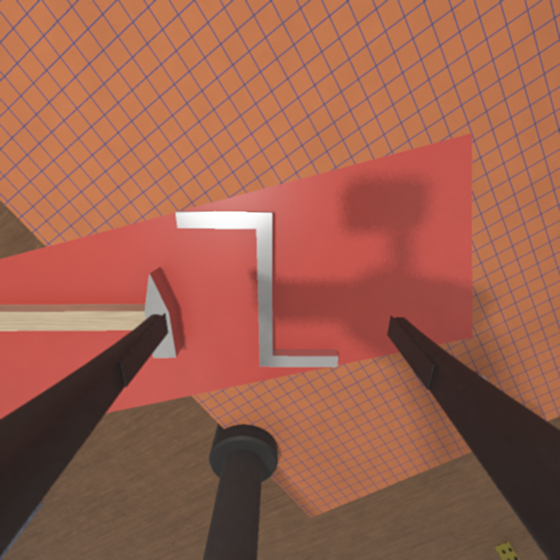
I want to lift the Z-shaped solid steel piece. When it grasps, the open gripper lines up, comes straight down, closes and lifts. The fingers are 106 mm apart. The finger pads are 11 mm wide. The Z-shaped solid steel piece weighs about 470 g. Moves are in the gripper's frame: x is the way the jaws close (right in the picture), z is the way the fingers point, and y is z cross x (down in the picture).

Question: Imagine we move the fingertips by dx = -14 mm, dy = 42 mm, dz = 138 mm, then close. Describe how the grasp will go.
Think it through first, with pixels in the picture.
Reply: Open fingertips: (213, 293) and (315, 294)
Their height above the table: 7 mm
Way in: clear.
The fingers overlap it by 7 mm from their tips.
Width at the pads: 13 mm
Once gripped, the pads press on it head-on.
Weight: about 470 g
Center of mass: (265, 295), 1 mm horizontally from the middle of where it's gripped
The pads can hold that.
Answer: It's held firmly, and lifts cleanly.

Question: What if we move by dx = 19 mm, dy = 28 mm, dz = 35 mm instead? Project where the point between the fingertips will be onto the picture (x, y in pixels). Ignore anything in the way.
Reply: (307, 336)

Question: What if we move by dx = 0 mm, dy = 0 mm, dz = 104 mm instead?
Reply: (278, 264)

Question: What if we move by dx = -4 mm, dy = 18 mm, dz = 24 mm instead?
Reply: (271, 330)

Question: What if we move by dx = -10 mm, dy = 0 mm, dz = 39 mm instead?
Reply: (261, 292)
